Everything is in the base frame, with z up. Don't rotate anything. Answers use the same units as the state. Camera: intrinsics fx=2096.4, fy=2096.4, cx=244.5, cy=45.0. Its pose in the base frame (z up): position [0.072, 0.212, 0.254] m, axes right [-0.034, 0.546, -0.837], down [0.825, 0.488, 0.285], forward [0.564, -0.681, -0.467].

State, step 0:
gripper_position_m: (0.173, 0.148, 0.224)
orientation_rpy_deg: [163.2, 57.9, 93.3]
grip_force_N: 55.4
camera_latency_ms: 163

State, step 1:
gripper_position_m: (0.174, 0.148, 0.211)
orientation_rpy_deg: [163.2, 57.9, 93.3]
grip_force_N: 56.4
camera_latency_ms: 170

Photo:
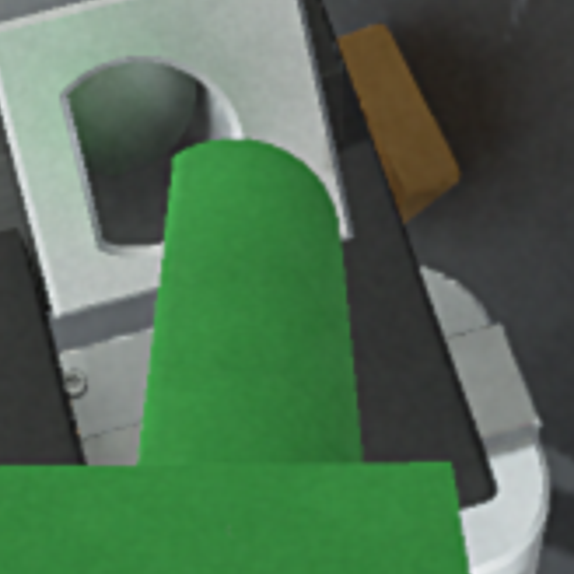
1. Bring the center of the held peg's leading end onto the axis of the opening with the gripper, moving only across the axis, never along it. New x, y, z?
(0.172, 0.145, 0.217)
